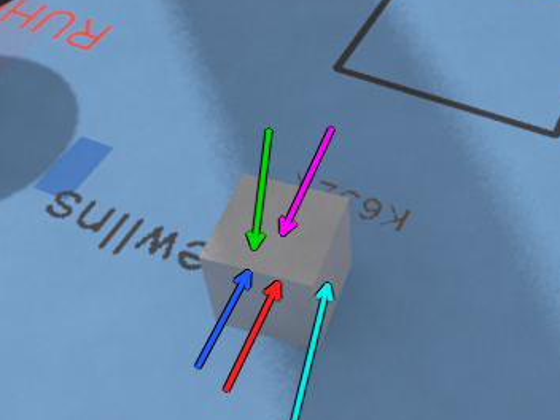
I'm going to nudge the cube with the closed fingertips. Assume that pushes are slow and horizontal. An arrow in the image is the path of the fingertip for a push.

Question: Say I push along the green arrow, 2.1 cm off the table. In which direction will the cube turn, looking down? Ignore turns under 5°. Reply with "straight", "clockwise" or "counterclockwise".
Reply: counterclockwise
